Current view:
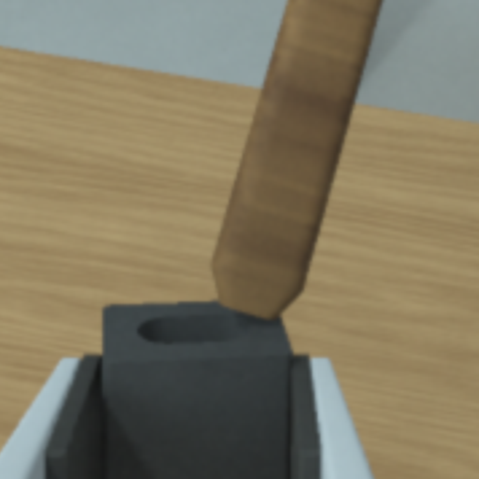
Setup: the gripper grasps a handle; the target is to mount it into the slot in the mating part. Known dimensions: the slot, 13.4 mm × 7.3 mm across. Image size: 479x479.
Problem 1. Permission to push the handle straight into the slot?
Not yet. Swing the handle's tail end 16 deg to the left and 16 deg toward the viewer, pivoting on its leading end. Shift the handle 6 mm to the left and 1 mm toward the viewer. Then push it straight in.
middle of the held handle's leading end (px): [247, 311]
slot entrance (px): [194, 328]
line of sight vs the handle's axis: 83 deg
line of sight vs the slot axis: 65 deg
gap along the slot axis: 2 mm
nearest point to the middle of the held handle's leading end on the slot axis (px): [194, 314]
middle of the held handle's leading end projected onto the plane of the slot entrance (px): [247, 325]
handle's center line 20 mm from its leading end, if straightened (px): [249, 146]
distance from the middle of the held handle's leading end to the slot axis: 6 mm
